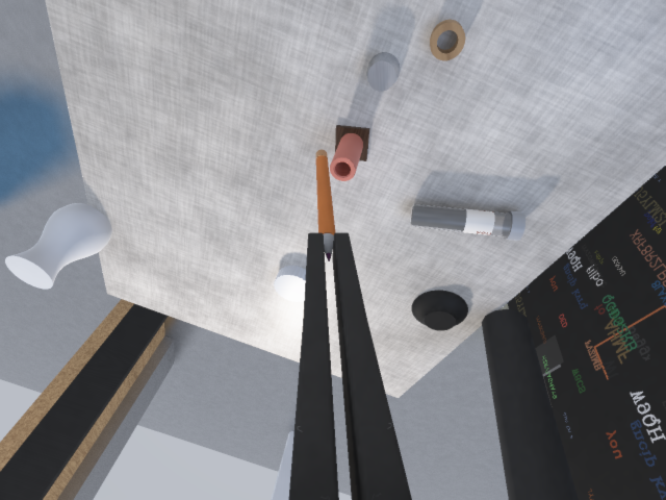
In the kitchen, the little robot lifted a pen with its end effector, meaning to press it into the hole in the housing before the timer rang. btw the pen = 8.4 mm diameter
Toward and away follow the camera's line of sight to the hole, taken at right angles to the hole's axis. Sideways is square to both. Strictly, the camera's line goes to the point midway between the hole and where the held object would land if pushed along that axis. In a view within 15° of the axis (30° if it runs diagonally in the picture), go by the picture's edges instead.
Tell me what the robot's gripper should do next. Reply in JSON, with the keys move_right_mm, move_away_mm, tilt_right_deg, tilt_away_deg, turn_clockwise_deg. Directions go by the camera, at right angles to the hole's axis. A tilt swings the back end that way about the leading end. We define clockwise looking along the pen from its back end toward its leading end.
{"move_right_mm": 18.9, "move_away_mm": 9.7, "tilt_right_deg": -11, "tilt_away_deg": 10, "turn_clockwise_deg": 0}
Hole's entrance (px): (342, 169)
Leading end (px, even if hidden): (321, 154)
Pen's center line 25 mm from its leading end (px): (322, 168)
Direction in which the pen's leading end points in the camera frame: [-0.05, -0.59, 0.81]
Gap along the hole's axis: 9.3 mm
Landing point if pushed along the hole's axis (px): (324, 149)
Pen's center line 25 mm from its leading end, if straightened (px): (313, 171)
